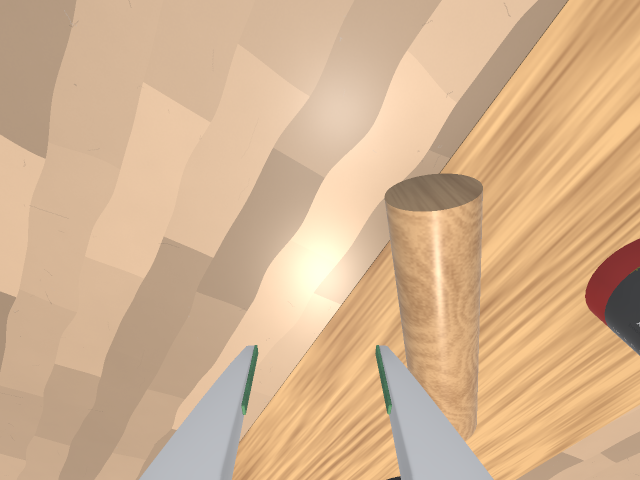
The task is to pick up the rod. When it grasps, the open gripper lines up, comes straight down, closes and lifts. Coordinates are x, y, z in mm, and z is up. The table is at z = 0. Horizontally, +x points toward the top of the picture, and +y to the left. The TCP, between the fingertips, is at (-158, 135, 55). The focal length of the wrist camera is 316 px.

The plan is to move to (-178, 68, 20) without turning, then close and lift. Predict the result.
It's held firmly, and lifts cleanly.
